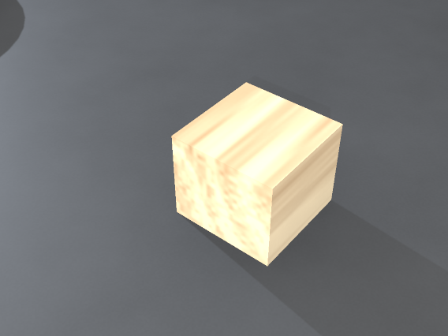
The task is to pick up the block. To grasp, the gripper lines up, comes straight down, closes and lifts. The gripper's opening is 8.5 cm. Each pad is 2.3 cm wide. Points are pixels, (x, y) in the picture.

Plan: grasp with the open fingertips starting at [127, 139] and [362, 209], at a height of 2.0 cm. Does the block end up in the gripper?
Yes
